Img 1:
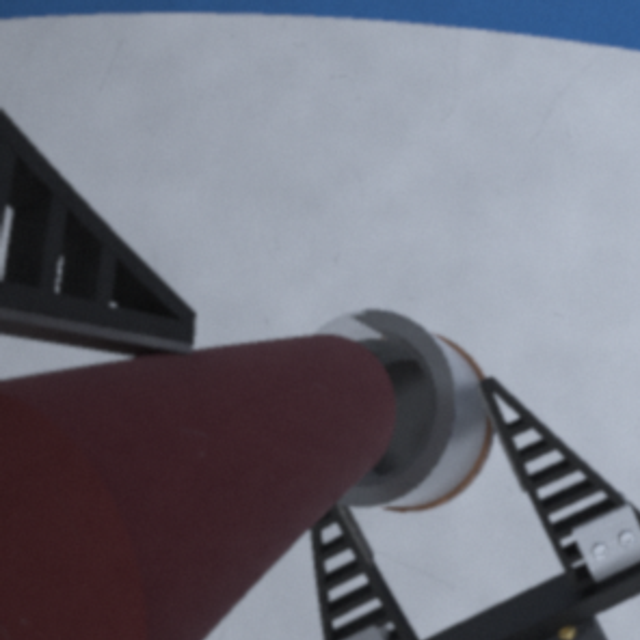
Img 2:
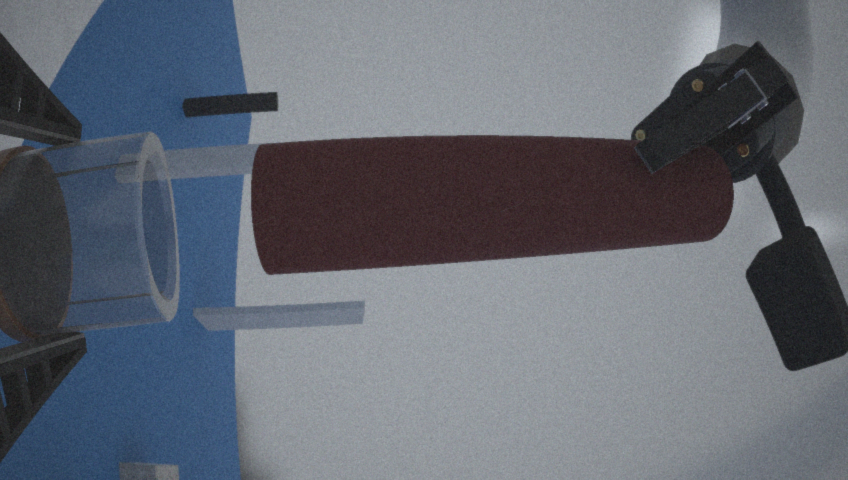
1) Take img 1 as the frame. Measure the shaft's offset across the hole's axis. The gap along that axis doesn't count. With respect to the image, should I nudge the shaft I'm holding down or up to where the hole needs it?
up
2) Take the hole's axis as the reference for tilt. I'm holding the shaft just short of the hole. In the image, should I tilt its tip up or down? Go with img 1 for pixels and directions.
Down
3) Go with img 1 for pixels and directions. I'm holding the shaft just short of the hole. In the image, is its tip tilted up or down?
Up
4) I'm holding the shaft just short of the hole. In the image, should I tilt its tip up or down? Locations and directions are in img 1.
Down
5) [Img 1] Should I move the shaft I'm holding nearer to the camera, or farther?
I should move it farther.
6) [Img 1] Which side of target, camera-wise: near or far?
Near.
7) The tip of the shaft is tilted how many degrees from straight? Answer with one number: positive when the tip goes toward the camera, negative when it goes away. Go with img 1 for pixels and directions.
-11°
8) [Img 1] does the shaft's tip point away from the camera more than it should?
yes
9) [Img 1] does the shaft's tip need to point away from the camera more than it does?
no
